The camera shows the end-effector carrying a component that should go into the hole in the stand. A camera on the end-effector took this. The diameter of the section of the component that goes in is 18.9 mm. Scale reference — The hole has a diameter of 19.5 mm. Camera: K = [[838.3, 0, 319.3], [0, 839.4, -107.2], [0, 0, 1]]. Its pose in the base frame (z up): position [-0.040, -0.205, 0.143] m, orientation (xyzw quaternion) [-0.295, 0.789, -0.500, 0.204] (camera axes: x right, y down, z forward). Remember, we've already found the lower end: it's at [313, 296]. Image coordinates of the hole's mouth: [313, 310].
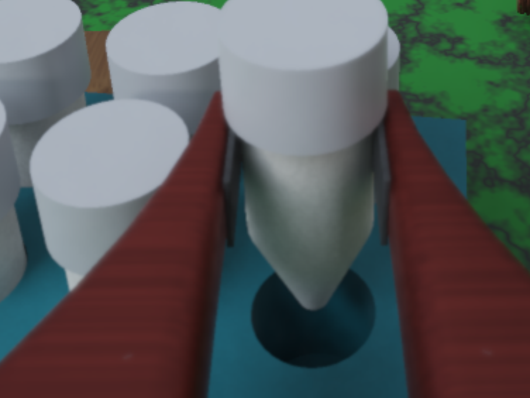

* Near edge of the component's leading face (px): [314, 309]
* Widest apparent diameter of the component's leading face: 30 px
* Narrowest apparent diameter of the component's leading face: 25 px
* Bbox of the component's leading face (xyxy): [298, 284, 328, 309]
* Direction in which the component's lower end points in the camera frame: [0.03, 0.91, 0.42]
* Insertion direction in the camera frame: [0.03, 0.91, 0.42]
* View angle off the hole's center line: 39°

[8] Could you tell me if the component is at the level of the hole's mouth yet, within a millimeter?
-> Yes
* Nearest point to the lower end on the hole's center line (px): [313, 309]
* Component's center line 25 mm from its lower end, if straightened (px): [308, 175]
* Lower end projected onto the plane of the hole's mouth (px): [313, 297]

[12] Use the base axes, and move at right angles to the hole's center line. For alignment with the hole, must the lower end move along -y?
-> No

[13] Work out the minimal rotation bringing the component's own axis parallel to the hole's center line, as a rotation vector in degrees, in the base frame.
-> [0, 0, 0]

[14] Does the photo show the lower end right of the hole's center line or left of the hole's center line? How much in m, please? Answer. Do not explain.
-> 0.000 m

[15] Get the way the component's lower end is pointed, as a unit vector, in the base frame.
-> [0.00, 0.00, -1.00]

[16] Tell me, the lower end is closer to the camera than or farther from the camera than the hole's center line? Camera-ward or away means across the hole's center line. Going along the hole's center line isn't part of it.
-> Farther

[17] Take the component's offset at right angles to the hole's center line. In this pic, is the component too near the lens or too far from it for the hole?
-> Too far

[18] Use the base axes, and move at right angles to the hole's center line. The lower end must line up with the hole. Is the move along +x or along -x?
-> -x

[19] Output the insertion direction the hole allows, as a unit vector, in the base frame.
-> [0.00, 0.00, -1.00]
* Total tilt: 0°
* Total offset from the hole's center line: 0.002 m
